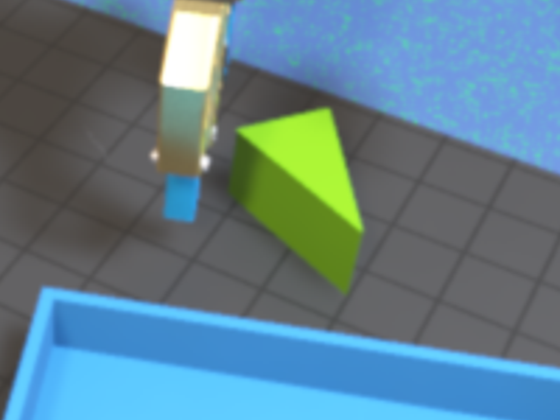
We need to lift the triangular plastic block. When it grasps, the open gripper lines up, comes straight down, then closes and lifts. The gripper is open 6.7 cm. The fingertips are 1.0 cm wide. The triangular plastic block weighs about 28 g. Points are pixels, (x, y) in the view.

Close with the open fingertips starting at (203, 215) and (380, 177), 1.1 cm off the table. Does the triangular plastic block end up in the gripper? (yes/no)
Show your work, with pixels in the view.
Way in: clear.
The fingers overlap it by 1.9 cm from their tips.
Width at the pads: 2.6 cm
Once gripped, the pads press on it about 15° from head-on.
Weight: about 28 g
Center of mass: (301, 187), 0.1 cm horizontally from the middle of where it's gripped
The pads can hold that.
Answer: yes
